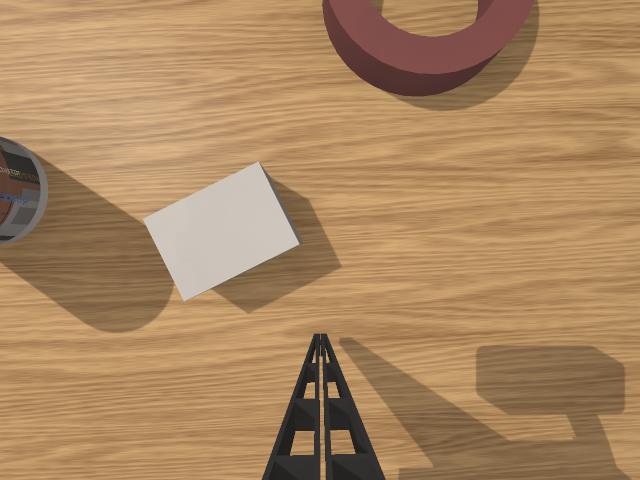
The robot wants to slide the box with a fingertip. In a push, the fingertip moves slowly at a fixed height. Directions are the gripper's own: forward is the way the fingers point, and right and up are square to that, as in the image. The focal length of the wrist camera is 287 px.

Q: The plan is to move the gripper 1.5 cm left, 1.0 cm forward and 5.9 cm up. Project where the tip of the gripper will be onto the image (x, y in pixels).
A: (290, 226)

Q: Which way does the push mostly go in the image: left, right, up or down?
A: up

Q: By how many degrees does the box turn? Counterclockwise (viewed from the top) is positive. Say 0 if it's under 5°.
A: 16

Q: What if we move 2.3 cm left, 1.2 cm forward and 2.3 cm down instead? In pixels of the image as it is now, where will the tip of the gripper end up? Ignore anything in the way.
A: (282, 363)
